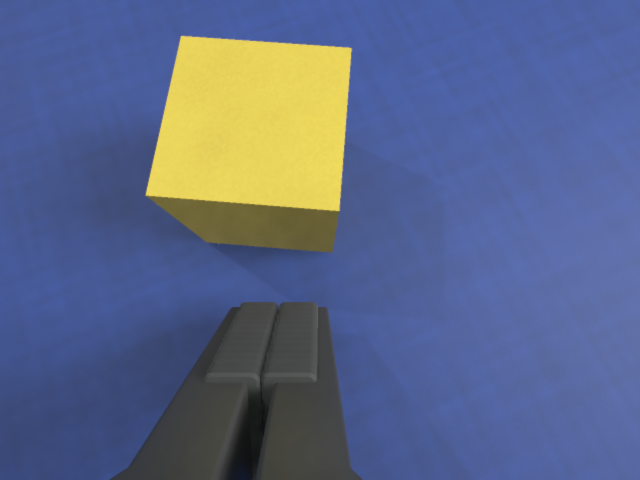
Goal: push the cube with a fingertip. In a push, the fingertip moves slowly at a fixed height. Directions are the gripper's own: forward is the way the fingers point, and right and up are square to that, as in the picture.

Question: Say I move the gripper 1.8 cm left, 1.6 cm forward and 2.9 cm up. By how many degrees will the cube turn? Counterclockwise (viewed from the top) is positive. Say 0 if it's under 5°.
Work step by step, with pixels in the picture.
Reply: The push goes from (280, 344) to (219, 218).
In the picture, it goes mostly up.
The center of mass is at (267, 160). Projected to the push's height, it's at (273, 177).
The push's line passes left of the center of mass.
Pushing up, left of the center of mass, turns it clockwise.
Answer: -19

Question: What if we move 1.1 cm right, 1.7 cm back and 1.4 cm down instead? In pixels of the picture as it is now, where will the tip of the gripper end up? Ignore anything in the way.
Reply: (322, 445)
